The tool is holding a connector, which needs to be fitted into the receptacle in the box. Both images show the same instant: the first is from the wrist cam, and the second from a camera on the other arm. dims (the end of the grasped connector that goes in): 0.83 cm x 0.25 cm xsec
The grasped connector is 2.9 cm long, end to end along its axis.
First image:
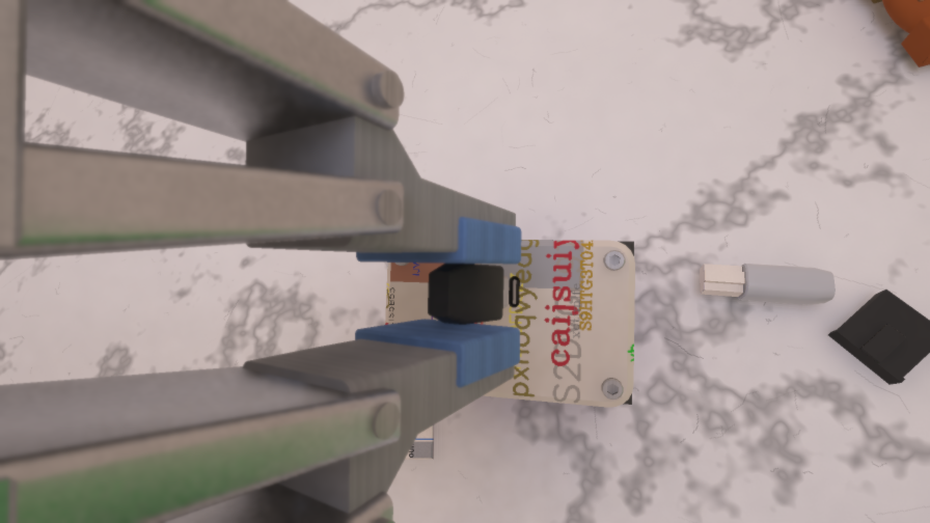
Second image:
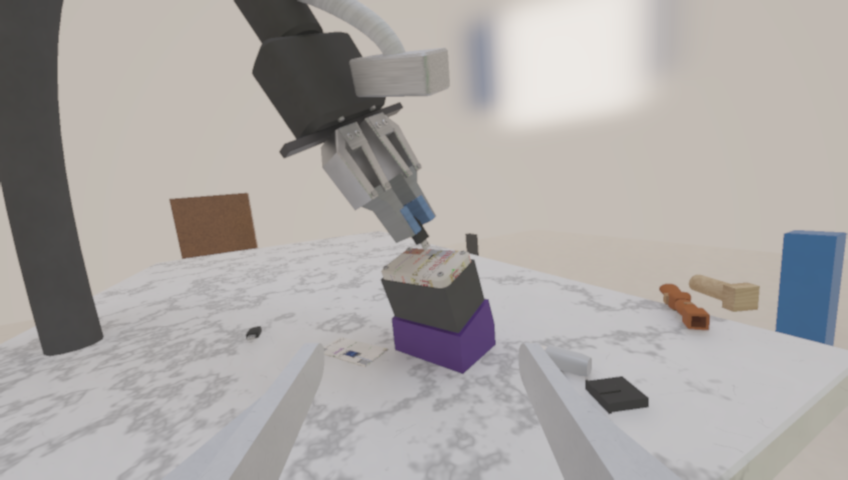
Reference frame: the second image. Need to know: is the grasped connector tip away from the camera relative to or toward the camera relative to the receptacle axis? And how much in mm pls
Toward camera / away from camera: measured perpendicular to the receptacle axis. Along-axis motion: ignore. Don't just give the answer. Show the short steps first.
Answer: Tip at [427, 247], receptacle at [431, 256]
Gap along the axis ≈ 8.6 mm
Pushed straight in, it lands at [430, 256]
Its miss has a component of 0.5 px away from the camera
Scale that way ≈ 0.5 px/mm
Offset = 0.5 / 0.5 = 1.0 mm
Final answer: away, 1.0 mm

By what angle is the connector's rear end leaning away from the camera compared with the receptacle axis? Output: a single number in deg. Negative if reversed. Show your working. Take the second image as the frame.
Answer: If it were straight, the connector would be seen about 67° from end-on
It's seen about 80° from end-on
Its rear end leans 80 - 67 = 13° away from the camera, so its tip points toward the camera
Final answer: 13

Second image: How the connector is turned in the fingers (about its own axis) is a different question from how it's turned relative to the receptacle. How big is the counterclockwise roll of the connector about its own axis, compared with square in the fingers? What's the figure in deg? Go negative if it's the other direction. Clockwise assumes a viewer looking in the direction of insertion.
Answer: 0
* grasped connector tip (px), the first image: [504, 292]
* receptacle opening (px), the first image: [514, 291]
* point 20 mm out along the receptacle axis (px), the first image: [503, 292]
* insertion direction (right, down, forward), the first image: [0.24, 0.05, 0.97]
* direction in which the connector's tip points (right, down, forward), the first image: [0.55, 0.04, 0.84]
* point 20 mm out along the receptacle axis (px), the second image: [424, 236]
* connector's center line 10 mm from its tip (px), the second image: [421, 238]
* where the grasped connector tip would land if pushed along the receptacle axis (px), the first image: [509, 291]

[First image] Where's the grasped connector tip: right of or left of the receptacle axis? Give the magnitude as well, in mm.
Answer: left, 1.4 mm
